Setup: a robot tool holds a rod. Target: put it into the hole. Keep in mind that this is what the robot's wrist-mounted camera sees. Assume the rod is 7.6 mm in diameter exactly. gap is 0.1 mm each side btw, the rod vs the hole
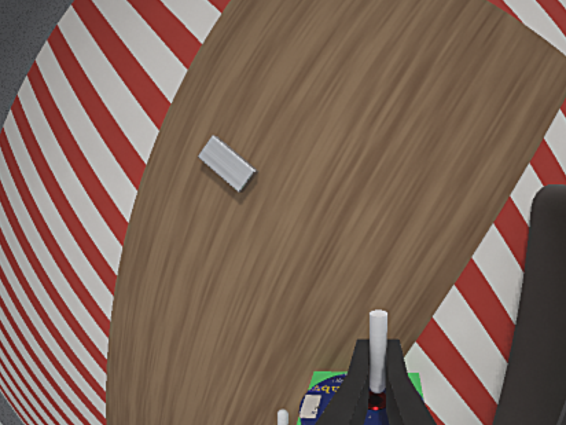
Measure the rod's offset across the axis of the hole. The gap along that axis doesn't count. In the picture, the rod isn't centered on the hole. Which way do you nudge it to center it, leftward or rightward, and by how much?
Leftward, 1.1 mm
